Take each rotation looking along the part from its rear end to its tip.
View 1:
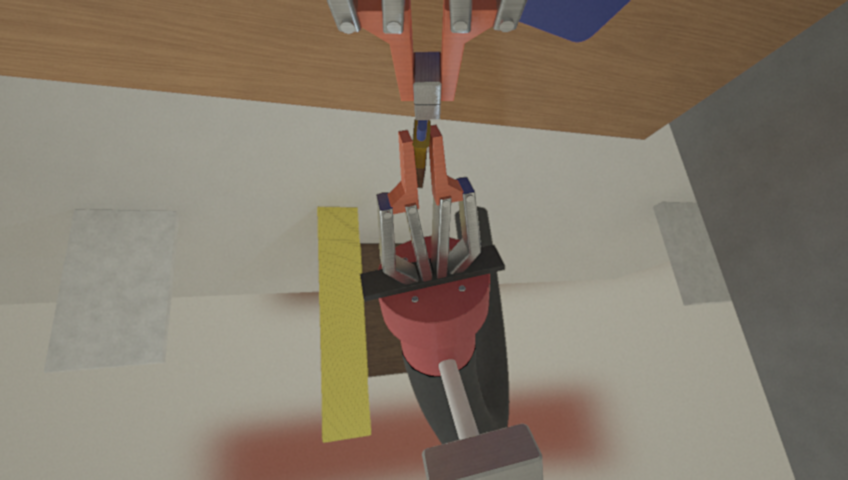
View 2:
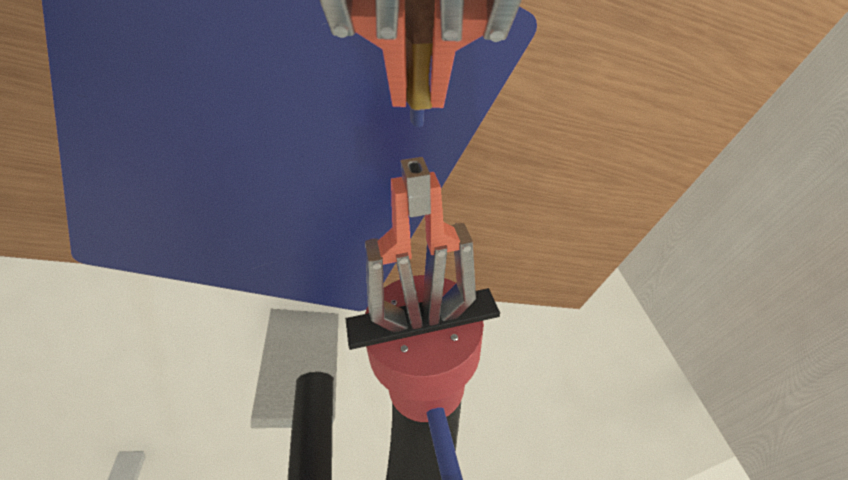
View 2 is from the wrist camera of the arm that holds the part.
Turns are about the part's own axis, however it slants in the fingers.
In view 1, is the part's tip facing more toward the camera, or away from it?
toward
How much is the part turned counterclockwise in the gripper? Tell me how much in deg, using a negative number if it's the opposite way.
17
